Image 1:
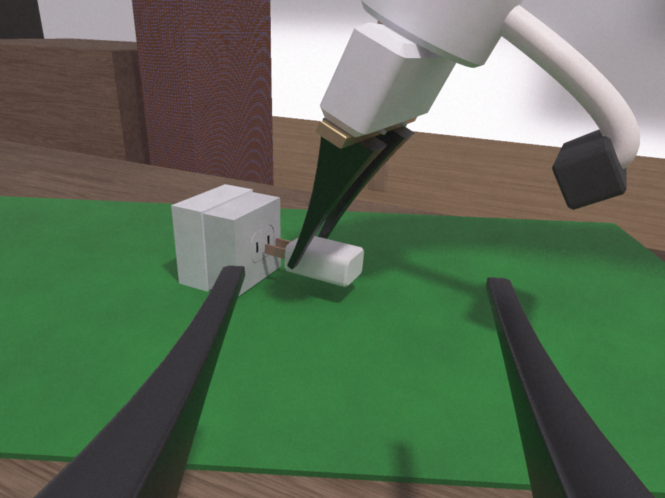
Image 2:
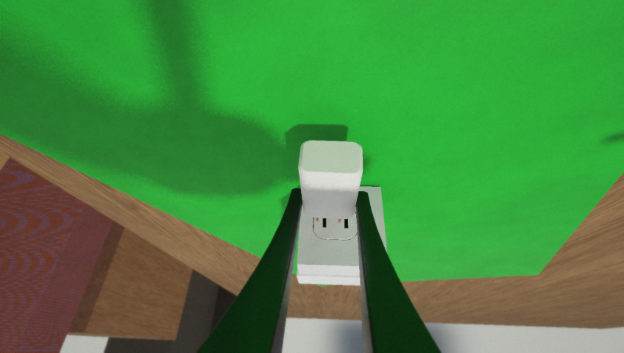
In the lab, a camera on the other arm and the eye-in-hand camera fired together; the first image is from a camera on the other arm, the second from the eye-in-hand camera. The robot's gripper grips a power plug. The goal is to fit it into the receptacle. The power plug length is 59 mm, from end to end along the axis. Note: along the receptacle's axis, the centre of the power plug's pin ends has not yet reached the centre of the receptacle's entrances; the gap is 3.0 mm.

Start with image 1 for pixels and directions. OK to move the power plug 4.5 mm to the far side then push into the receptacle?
No. That move goes the wrong way. Move the power plug 4.5 mm to the near side. Then slide it straight in.
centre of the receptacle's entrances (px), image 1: (262, 243)
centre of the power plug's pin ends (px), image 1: (270, 245)
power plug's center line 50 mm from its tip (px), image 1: (342, 263)
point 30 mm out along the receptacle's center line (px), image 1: (304, 253)
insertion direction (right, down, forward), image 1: [-0.90, -0.20, 0.40]
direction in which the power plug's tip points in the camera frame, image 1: [-0.90, -0.22, 0.37]
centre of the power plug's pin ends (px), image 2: (328, 217)
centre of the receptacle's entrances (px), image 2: (335, 222)
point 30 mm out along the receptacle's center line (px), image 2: (338, 199)
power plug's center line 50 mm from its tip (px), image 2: (330, 168)
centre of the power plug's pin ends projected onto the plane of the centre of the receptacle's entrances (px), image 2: (328, 218)
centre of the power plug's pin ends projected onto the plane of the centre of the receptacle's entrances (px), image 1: (266, 244)
